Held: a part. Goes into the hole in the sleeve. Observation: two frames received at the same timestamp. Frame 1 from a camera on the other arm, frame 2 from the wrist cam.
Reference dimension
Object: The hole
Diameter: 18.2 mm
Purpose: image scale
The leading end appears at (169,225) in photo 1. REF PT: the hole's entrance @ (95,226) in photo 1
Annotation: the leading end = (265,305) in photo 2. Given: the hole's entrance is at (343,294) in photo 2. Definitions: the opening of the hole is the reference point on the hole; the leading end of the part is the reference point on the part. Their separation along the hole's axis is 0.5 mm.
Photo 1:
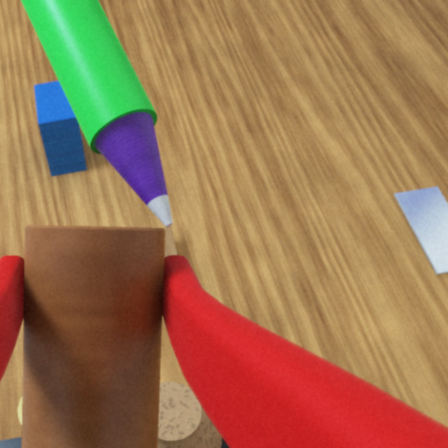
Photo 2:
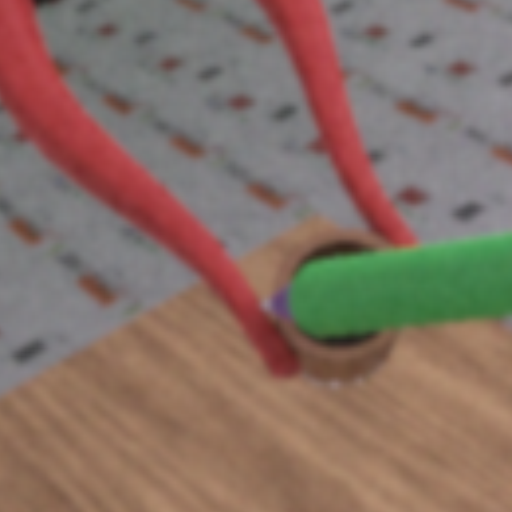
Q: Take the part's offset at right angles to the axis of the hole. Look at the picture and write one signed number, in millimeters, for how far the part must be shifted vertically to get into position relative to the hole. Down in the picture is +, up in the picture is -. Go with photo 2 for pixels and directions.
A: -2 mm

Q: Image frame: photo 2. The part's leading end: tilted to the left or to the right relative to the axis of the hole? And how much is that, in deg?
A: Left, 31.7°

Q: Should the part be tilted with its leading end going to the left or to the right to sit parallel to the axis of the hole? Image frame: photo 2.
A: Right

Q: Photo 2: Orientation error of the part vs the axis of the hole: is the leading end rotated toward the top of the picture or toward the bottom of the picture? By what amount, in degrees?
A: Up, 1.3°

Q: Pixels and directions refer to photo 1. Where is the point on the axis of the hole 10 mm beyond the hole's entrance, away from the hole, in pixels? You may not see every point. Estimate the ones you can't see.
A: (96,163)

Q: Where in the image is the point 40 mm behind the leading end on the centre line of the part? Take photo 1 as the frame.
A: (69,21)

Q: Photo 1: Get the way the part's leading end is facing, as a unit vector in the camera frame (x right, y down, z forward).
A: [0.39, 0.89, -0.25]

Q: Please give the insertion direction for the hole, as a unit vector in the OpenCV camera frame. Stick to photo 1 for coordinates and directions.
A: [-0.02, 1.00, 0.09]

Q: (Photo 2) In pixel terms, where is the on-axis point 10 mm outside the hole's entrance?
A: (344,286)

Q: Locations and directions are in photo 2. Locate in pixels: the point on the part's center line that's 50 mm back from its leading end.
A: (445,283)

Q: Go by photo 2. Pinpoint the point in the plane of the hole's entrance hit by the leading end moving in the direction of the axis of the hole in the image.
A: (265,305)

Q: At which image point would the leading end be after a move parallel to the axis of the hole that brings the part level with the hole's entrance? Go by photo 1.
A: (169,228)
